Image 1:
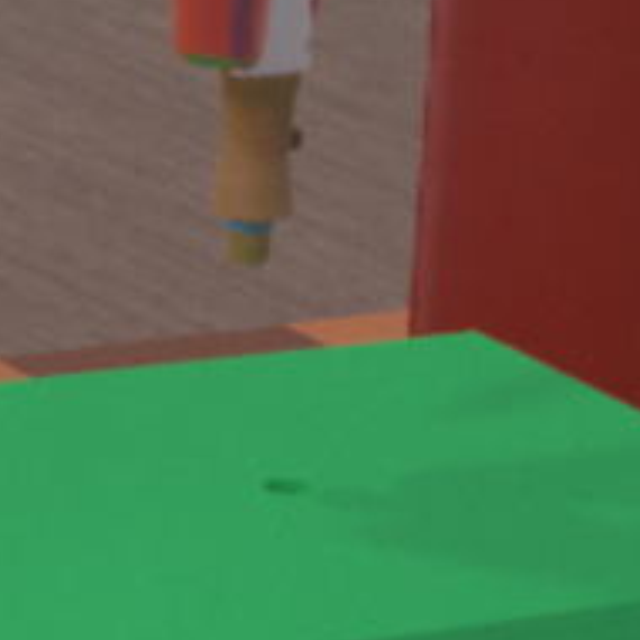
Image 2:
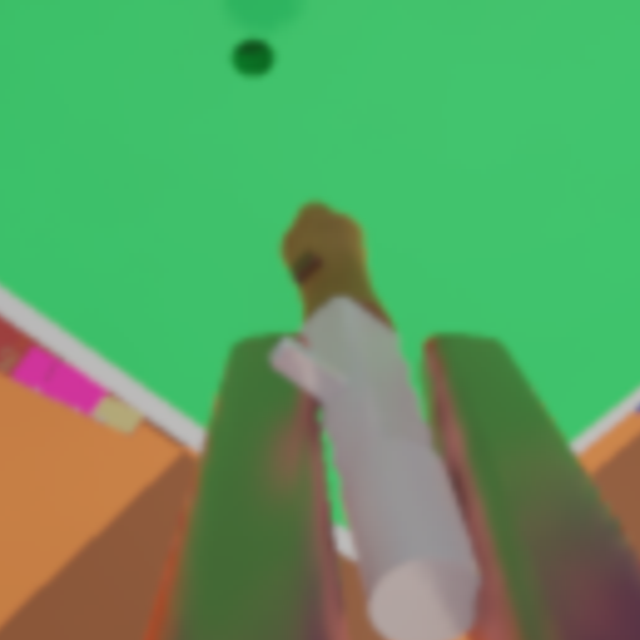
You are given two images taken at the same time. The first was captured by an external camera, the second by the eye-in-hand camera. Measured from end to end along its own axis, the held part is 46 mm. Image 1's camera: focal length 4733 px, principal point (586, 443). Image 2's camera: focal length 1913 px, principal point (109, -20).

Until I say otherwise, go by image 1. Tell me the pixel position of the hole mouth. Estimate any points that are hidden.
(287, 486)
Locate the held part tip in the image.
(247, 259)
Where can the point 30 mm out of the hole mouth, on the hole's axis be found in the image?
(311, 154)
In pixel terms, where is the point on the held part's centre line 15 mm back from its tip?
(259, 92)
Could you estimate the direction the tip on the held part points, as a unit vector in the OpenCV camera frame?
[-0.09, 0.93, 0.36]
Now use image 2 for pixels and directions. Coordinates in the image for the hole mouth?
(253, 58)
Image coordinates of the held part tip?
(314, 216)
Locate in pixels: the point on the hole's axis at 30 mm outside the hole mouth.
(277, 237)
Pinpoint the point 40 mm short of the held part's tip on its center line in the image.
(408, 539)
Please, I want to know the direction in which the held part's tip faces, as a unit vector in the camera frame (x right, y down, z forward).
[-0.06, -0.43, 0.90]
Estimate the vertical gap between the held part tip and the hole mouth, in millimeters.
21.0 mm
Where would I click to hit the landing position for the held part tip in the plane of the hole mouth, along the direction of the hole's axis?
(293, 93)
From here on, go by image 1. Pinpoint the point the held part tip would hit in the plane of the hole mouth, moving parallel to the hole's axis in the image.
(231, 492)
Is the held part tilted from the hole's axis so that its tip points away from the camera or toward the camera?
away
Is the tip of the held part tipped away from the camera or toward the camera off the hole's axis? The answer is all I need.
away
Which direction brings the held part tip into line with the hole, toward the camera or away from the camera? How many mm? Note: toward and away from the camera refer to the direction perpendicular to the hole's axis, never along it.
away, 2.7 mm
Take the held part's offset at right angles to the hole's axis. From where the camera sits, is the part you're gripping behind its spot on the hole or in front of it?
In front
